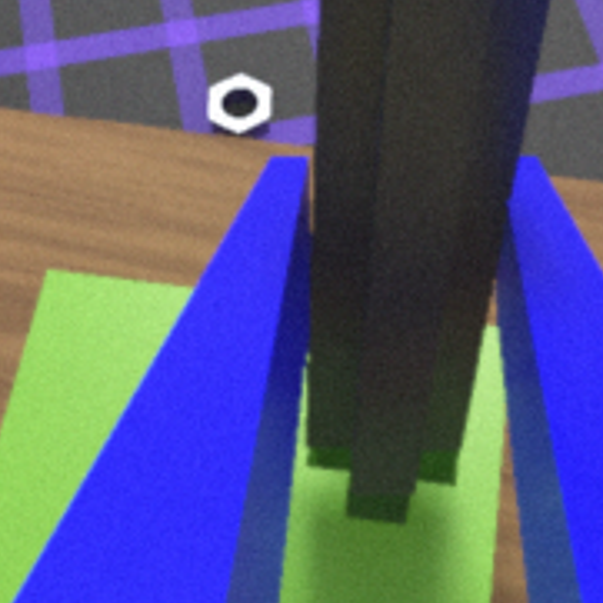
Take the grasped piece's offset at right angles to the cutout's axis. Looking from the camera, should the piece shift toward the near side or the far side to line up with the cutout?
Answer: Far side

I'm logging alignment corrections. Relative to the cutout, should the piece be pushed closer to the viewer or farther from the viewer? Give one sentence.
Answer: It should be pushed farther from the viewer.

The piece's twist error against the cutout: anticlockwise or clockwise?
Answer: The twist error is anticlockwise.

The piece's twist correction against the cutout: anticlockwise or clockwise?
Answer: The twist correction is clockwise.

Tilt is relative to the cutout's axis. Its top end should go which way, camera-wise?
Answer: Toward the camera.
